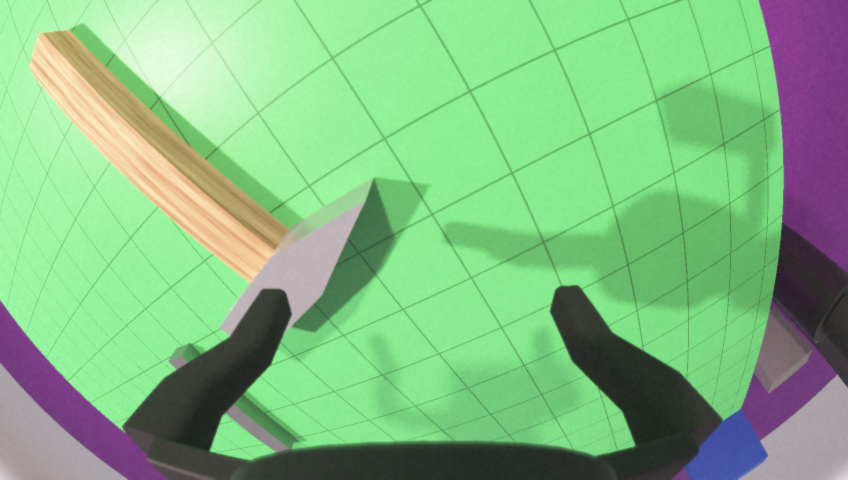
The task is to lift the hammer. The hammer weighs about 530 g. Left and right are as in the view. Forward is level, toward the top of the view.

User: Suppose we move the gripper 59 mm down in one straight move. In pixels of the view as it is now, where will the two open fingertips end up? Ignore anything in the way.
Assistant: [330, 219] and [509, 217]

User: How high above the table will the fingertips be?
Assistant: 6 mm

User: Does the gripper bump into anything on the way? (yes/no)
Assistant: yes

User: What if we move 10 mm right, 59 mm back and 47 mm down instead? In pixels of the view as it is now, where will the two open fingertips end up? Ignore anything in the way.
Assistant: [360, 338] and [518, 334]

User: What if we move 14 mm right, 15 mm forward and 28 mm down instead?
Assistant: [345, 216] and [571, 215]

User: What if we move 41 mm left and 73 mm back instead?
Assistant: [246, 420] and [417, 433]
